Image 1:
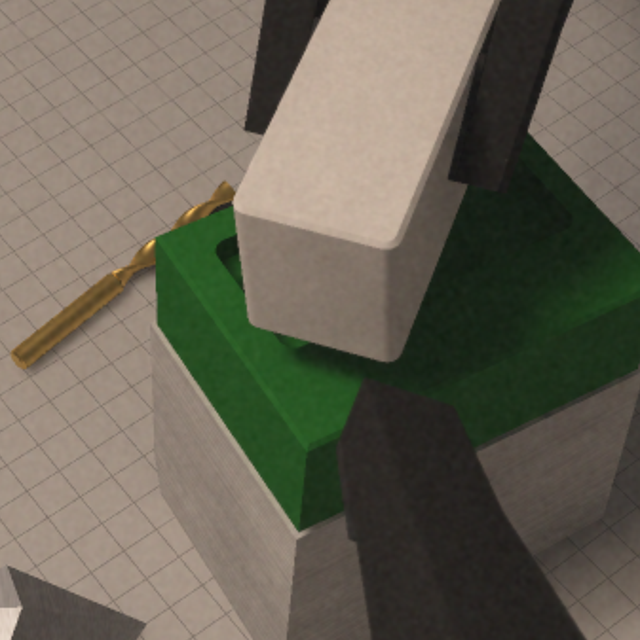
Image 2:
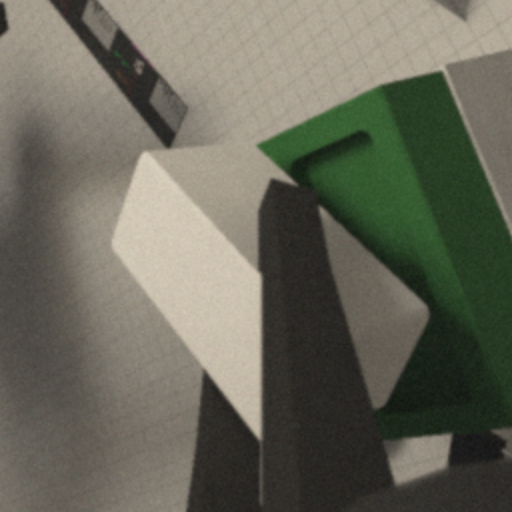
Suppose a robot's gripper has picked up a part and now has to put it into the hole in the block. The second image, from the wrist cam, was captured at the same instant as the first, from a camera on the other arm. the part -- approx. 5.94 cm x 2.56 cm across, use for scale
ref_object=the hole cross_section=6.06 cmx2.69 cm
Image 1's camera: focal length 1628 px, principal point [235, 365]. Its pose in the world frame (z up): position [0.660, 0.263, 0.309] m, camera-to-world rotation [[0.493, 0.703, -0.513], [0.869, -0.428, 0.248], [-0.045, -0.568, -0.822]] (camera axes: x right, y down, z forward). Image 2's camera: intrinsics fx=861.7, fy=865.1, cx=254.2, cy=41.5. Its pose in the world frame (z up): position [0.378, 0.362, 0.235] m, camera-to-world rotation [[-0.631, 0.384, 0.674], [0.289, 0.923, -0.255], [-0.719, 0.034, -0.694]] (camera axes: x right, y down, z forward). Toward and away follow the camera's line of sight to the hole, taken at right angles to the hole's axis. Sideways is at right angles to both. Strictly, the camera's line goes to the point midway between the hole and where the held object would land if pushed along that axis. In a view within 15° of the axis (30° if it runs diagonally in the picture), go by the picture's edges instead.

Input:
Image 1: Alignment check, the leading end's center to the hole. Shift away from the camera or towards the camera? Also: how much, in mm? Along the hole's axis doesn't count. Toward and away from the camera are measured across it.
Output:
Away, 7 mm

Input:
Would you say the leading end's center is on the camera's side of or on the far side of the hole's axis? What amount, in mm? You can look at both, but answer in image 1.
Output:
Camera's side, 7 mm

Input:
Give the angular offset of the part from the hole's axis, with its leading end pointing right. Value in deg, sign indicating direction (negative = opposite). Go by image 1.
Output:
5

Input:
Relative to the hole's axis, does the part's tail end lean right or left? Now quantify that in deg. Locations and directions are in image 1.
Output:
Left, 5°

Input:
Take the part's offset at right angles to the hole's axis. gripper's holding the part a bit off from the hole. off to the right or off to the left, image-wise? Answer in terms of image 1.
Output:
to the left

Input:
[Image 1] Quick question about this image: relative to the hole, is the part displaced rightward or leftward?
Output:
It's displaced leftward.

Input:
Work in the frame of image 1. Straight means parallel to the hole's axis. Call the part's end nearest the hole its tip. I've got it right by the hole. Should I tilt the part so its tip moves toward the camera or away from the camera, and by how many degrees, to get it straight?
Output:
Tip toward the camera, 5°

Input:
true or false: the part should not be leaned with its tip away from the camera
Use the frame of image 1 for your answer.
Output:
true

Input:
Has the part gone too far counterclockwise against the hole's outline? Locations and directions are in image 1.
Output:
Yes

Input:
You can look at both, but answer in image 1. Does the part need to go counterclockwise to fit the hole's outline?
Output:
No
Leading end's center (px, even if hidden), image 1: [379, 206]
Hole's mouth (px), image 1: [396, 234]
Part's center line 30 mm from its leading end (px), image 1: [377, 84]
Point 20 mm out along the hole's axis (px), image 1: [408, 155]
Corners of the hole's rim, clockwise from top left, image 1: [209, 245], [493, 129], [579, 223], [287, 352]
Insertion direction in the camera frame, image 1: [-0.02, 0.60, 0.80]
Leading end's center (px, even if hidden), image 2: [311, 263]
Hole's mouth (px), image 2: [374, 273]
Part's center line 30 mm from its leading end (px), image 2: [203, 289]
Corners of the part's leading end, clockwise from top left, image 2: [250, 142], [430, 310], [382, 404], [218, 225]
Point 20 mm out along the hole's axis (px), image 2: [316, 301]
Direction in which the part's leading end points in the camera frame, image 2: [0.74, 0.01, 0.68]
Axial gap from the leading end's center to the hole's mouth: 14 mm
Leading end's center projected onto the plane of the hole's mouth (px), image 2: [351, 245]
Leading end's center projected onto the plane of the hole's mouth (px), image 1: [371, 262]
